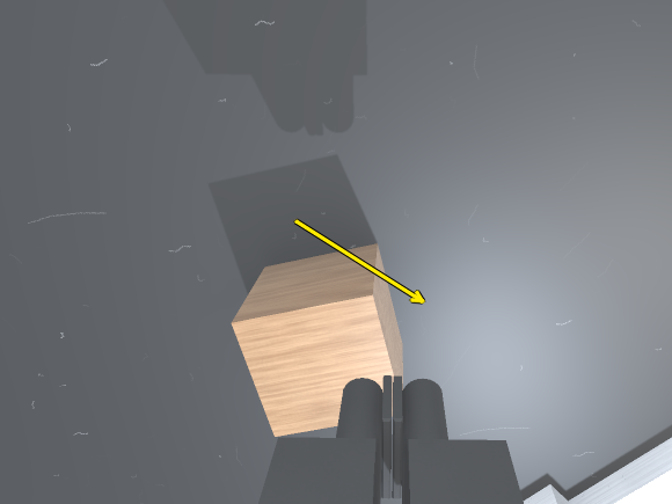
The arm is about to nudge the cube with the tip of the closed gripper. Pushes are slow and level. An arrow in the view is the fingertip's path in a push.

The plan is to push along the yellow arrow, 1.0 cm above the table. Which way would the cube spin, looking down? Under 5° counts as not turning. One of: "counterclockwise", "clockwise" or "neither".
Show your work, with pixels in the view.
The push goes from (296, 221) to (422, 301).
In the view, it goes mostly right.
The center of mass is at (329, 334). Projected to the push's height, it's at (333, 317).
The push's line passes above the center of mass.
Pushing right, above the center of mass, turns it clockwise.
Answer: clockwise
